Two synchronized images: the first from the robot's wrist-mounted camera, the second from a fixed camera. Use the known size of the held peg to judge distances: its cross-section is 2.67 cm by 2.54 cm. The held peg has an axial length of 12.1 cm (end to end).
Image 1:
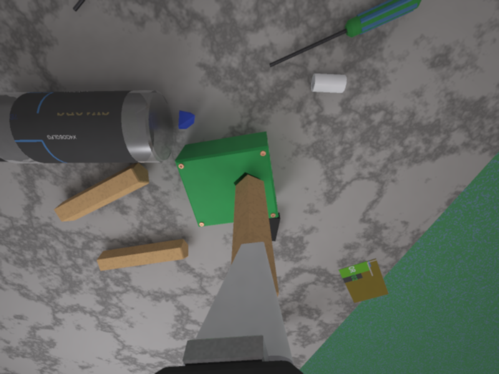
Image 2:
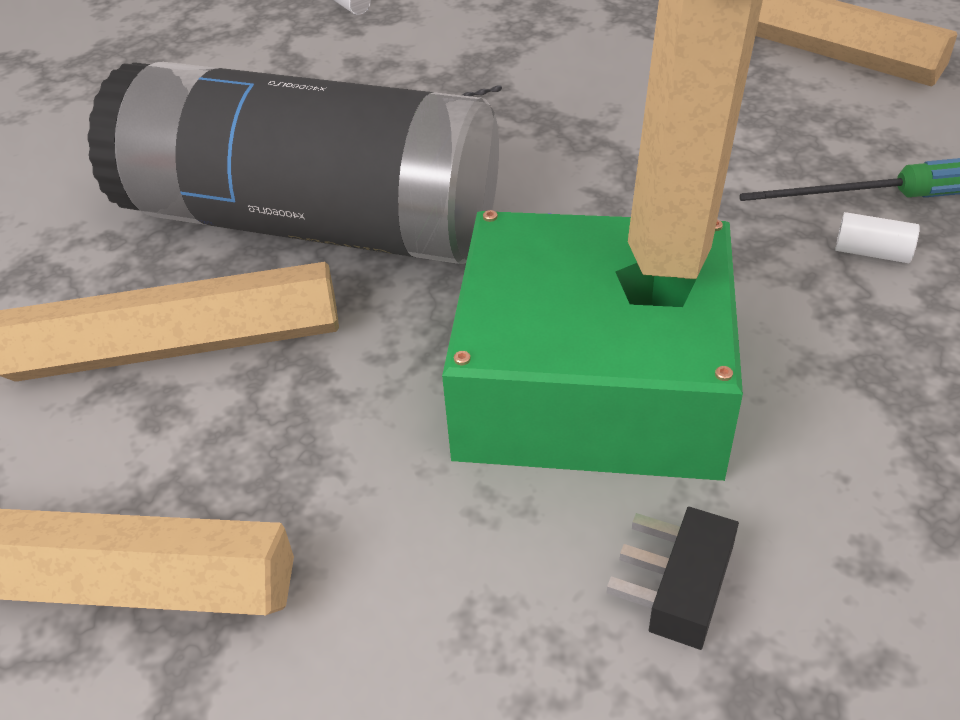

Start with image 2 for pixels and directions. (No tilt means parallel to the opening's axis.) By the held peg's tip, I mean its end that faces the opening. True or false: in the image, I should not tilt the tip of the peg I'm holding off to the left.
True

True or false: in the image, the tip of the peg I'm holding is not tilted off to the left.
False

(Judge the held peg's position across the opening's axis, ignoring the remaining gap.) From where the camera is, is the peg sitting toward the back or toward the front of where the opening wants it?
back

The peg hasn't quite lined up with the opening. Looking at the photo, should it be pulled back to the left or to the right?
It should be pulled back to the left.

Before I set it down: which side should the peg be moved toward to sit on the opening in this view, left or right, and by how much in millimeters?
Left, 3 millimeters
